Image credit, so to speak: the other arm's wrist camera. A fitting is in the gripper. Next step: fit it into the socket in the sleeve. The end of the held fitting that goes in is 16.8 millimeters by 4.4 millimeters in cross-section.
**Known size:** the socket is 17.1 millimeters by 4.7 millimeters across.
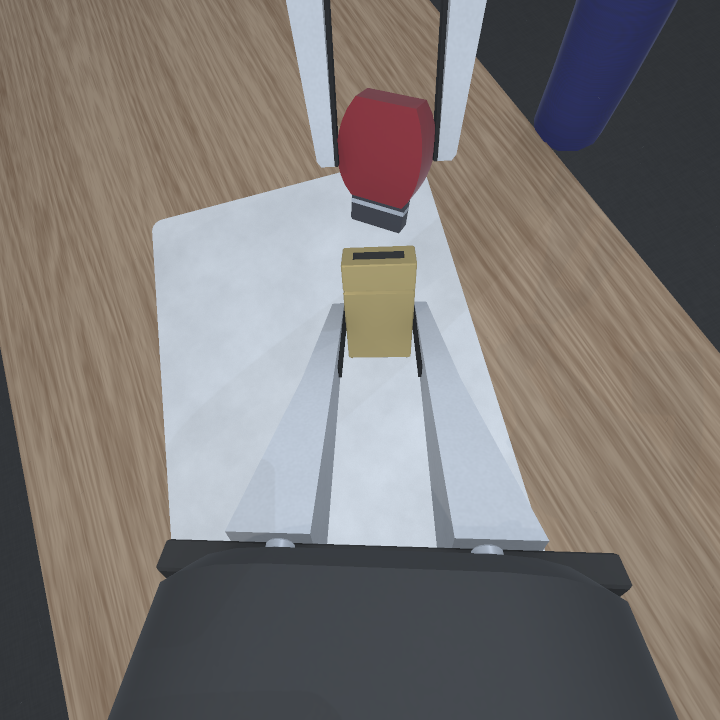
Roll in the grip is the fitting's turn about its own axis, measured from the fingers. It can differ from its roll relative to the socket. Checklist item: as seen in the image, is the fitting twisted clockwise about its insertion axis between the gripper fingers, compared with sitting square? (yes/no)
Yes
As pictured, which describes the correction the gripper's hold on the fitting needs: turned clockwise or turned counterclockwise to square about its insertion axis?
It needs to be turned counterclockwise.
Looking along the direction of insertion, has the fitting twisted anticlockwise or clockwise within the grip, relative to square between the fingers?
clockwise
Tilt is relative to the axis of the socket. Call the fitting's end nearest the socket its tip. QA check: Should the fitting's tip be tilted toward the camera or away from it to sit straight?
The tip should be tilted 6° toward the camera.
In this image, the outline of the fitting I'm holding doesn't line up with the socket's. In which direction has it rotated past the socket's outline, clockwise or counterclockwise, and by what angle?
Clockwise, 24°.
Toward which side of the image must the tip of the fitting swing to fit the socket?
Right
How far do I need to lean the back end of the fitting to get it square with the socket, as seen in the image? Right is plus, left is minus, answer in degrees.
-6°
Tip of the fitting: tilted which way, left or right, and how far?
6° to the left
